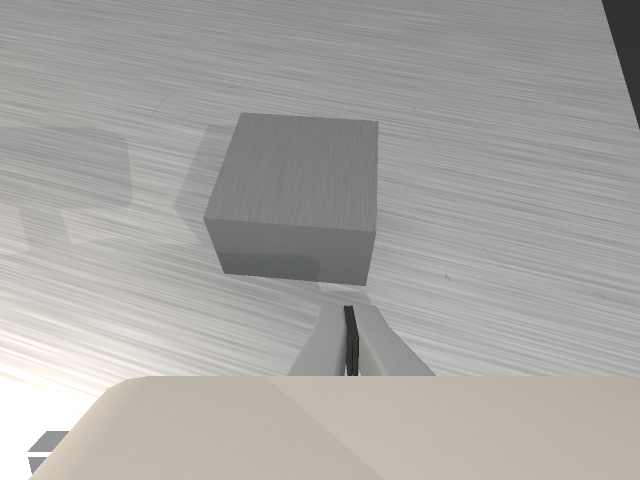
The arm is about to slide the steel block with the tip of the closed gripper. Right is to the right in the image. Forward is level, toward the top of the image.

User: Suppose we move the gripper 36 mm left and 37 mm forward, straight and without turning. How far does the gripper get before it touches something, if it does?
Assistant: About 38 mm
